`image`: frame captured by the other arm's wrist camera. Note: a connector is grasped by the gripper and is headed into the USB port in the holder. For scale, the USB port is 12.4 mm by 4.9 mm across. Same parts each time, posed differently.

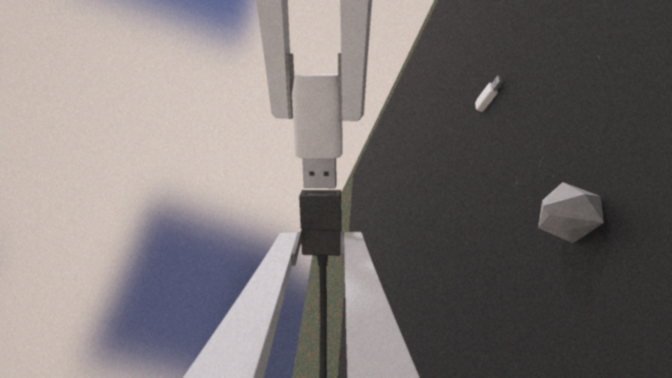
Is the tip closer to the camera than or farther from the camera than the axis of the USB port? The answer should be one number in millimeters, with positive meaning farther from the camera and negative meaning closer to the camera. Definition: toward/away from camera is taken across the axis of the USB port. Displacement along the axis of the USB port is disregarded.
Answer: -0.1
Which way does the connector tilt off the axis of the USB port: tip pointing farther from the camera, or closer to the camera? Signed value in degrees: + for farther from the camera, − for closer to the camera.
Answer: 0
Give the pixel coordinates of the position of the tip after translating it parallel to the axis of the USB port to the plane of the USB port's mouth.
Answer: (320, 193)
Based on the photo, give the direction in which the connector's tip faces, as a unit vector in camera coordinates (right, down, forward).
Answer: [0.02, 0.95, 0.32]
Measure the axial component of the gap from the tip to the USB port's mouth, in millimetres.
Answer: 2.6 mm

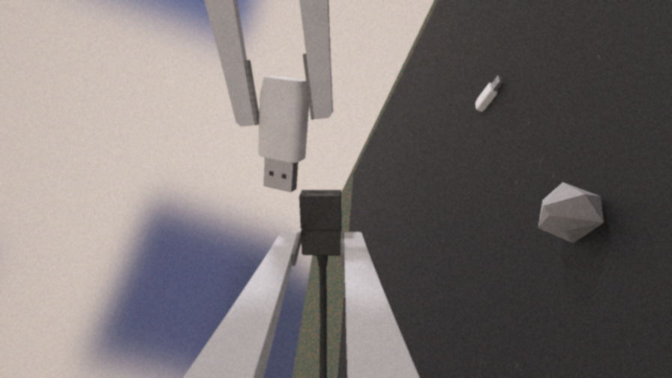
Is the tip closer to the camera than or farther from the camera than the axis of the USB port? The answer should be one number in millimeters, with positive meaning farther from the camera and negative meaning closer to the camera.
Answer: 3.1
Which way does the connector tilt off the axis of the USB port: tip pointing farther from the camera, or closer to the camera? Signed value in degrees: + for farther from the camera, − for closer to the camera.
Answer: 1
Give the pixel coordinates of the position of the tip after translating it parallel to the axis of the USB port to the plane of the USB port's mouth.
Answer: (280, 192)
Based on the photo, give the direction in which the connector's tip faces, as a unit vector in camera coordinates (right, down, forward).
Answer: [-0.09, 0.94, 0.32]
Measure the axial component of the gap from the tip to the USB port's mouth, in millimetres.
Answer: 1.7 mm

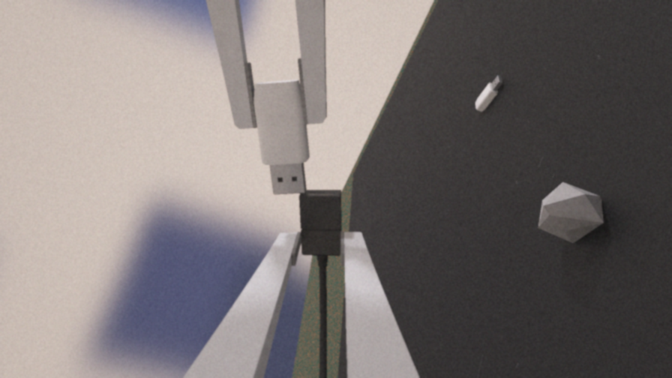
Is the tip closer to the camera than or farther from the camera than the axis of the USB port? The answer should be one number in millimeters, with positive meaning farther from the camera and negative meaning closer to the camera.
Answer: 1.0
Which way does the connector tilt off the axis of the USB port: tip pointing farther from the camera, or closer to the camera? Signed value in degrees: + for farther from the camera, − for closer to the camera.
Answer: -1
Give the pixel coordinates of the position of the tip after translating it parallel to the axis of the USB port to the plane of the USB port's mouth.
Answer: (290, 193)
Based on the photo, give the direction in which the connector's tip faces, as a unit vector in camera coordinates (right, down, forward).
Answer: [0.08, 0.95, 0.30]
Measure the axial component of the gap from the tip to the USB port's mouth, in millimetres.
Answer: 0.5 mm

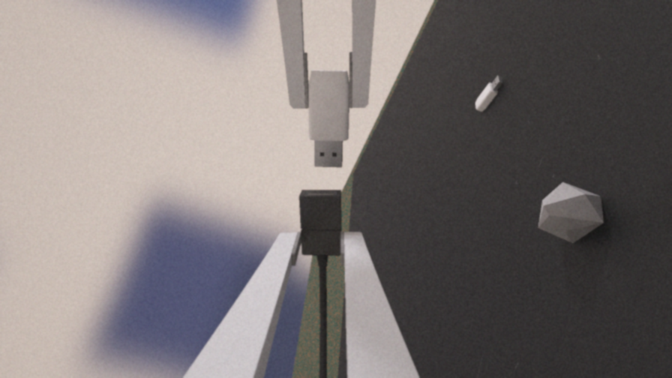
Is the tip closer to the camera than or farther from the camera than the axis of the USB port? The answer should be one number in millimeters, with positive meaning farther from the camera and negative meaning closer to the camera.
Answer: 29.6
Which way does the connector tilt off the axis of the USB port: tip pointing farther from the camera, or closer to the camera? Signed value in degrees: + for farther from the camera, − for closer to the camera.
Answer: -2
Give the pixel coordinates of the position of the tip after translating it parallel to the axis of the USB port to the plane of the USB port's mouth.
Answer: (328, 170)
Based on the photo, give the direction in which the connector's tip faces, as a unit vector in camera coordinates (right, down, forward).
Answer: [-0.01, 0.96, 0.28]
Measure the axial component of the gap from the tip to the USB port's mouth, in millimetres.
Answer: 2.1 mm

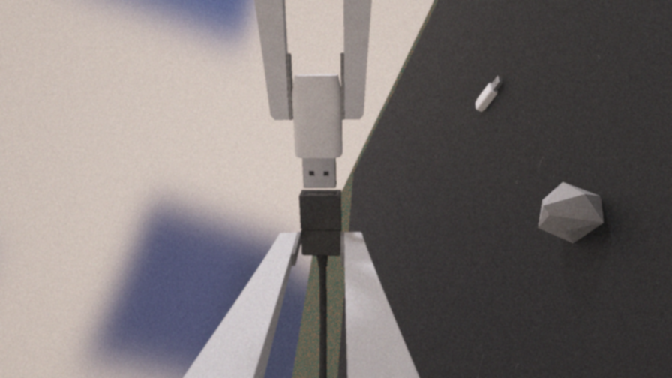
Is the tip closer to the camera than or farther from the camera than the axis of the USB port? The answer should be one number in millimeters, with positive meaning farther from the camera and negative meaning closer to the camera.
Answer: 0.0
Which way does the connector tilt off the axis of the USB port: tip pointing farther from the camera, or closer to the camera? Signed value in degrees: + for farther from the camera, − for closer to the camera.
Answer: 0
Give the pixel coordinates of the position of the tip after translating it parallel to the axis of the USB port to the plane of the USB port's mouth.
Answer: (320, 193)
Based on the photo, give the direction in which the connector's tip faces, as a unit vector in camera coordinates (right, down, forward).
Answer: [0.02, 0.95, 0.32]
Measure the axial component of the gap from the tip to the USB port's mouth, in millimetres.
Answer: 2.6 mm
